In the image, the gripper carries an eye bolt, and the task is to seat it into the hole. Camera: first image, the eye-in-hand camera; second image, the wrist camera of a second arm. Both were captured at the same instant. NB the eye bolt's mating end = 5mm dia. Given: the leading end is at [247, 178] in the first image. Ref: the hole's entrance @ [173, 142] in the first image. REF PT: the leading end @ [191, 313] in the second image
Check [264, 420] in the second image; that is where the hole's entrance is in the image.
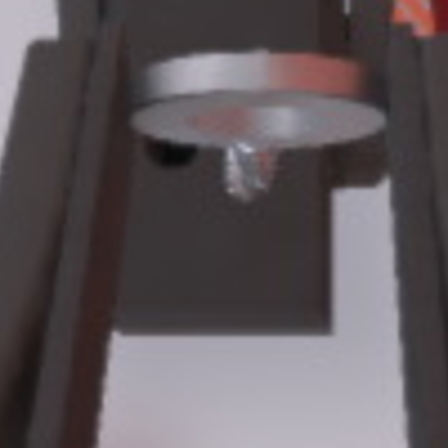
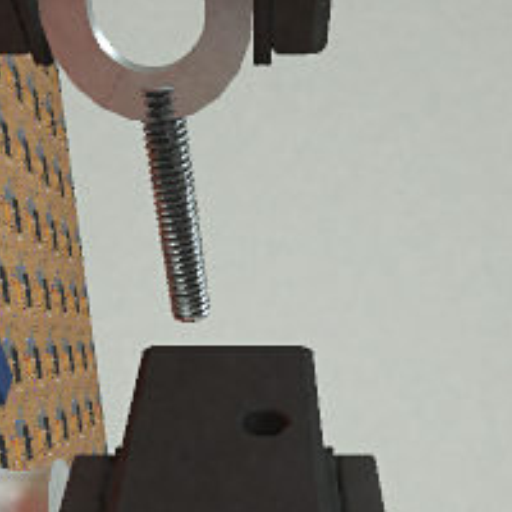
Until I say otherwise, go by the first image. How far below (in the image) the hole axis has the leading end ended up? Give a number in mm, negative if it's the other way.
6.2
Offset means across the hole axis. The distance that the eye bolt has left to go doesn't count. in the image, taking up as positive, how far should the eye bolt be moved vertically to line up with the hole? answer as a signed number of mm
+6.2 mm
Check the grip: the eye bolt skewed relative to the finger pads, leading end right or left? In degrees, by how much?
4 degrees left
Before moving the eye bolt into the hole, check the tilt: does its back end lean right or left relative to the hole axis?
right
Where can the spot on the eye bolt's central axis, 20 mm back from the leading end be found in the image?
[253, 139]
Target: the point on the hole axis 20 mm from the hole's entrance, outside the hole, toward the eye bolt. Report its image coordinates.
[152, 104]
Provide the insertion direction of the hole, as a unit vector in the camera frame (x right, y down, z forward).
[0.03, 0.26, 0.96]
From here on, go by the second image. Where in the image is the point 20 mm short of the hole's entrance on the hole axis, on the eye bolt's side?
[265, 277]
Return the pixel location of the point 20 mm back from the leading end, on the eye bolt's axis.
[168, 150]
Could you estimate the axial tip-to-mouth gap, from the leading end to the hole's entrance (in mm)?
12.2
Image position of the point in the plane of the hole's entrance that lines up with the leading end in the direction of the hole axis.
[196, 394]
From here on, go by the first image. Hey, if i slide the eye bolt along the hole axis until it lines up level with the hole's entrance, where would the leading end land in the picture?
[253, 195]
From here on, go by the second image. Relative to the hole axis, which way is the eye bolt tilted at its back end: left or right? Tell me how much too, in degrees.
4 degrees left
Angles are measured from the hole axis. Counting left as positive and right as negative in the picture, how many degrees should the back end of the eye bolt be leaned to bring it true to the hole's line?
-4°
